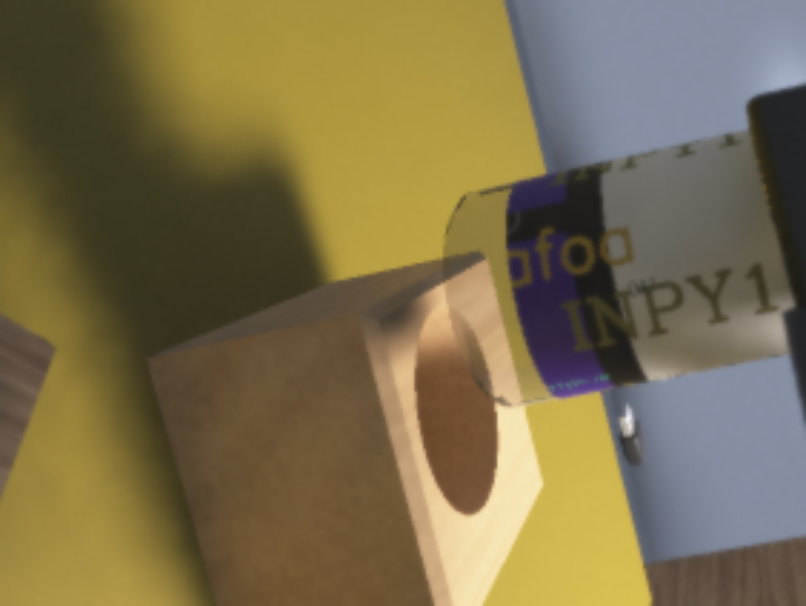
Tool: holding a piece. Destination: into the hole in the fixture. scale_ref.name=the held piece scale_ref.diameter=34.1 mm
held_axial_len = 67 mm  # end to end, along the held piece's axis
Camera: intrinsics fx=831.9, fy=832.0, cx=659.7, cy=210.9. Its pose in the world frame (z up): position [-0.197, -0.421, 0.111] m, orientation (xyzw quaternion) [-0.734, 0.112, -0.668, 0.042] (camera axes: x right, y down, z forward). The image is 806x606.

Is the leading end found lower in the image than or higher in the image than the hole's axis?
higher
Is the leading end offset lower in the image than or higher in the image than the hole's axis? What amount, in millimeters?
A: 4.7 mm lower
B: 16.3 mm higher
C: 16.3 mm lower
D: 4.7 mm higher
B
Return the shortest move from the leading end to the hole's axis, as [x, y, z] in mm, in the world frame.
[10.4, -18.9, 0.0]
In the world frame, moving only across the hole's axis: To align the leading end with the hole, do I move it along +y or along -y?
-y
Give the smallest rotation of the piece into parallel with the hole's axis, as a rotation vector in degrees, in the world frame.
[0, 0, 0]
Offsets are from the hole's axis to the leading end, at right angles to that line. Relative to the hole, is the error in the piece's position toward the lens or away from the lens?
Toward the lens
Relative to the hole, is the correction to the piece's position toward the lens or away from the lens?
Away from the lens
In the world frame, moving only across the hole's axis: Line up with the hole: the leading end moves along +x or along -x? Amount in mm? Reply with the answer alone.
+x, 10.4 mm
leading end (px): [483, 300]
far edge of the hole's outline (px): [494, 395]
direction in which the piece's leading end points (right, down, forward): [-0.97, 0.21, 0.10]
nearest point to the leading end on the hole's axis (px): [527, 394]
